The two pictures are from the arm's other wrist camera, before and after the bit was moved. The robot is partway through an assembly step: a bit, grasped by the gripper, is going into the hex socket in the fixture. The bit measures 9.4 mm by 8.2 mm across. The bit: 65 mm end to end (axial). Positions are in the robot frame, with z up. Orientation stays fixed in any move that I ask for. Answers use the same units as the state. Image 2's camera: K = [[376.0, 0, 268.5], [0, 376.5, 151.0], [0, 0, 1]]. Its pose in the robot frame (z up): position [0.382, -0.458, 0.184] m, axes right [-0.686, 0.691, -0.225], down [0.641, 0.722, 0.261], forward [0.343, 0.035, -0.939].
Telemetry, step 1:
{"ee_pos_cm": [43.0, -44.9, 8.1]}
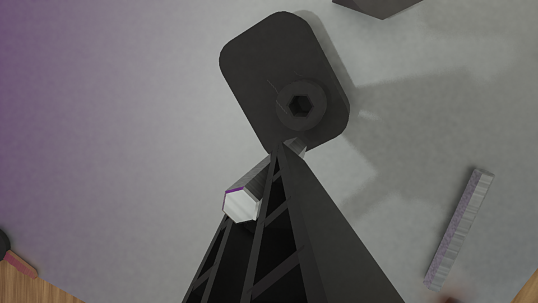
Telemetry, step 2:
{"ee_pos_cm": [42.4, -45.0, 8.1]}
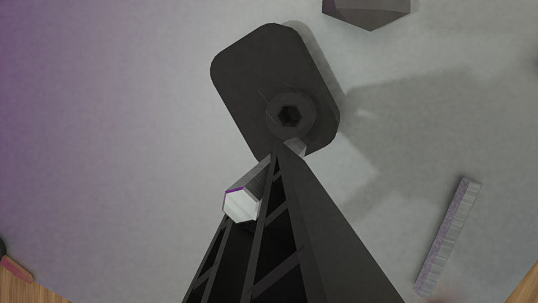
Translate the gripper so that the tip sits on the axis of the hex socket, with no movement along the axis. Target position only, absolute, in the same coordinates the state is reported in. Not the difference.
[42.0, -46.0, 8.1]
